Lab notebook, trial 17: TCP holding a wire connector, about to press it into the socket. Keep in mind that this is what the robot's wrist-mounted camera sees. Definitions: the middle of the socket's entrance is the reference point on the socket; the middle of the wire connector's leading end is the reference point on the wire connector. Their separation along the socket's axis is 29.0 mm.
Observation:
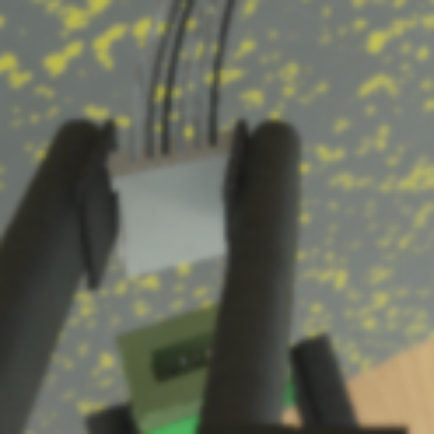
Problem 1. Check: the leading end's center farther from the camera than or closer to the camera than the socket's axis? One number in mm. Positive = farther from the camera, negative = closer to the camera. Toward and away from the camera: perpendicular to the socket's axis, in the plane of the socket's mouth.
+4
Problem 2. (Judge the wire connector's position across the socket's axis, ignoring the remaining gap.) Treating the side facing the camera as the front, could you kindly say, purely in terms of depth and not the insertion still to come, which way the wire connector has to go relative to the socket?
Toward the front
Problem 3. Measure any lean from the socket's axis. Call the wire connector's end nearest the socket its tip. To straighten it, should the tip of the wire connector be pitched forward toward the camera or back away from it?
The tip should be pitched back away from the camera.
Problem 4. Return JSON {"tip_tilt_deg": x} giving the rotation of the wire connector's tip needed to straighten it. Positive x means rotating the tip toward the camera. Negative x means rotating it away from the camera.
{"tip_tilt_deg": -25}
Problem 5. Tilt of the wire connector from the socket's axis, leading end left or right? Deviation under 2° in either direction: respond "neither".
left
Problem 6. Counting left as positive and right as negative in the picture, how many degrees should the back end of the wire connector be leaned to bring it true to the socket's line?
9°
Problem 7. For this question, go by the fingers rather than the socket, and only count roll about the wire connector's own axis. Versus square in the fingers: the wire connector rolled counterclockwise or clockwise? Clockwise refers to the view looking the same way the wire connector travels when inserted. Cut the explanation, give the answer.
counterclockwise
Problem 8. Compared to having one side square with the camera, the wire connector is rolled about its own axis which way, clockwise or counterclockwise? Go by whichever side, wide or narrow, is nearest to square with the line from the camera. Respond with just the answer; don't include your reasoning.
counterclockwise
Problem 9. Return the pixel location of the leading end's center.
[179, 253]
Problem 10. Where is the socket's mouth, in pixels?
[201, 351]
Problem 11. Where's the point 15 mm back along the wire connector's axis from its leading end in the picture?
[174, 163]
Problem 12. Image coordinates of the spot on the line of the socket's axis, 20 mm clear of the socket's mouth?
[189, 308]
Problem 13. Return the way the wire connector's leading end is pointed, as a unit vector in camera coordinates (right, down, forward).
[-0.02, 0.86, 0.51]
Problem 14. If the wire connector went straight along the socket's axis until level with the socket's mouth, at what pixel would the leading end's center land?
[198, 322]
